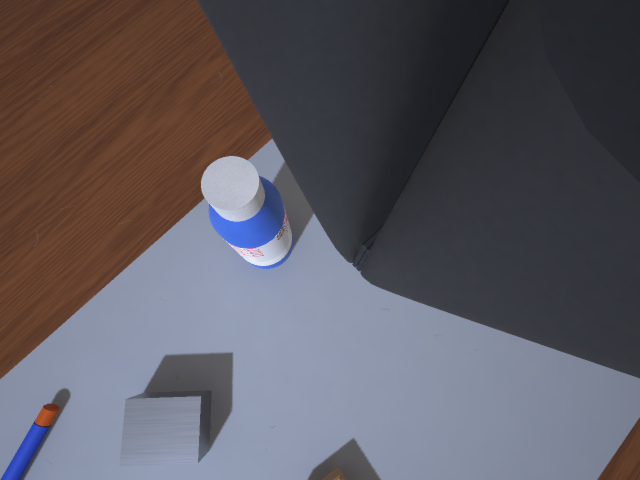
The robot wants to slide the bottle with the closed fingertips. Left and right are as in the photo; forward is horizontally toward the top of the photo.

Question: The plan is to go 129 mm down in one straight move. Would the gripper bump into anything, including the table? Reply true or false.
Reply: false
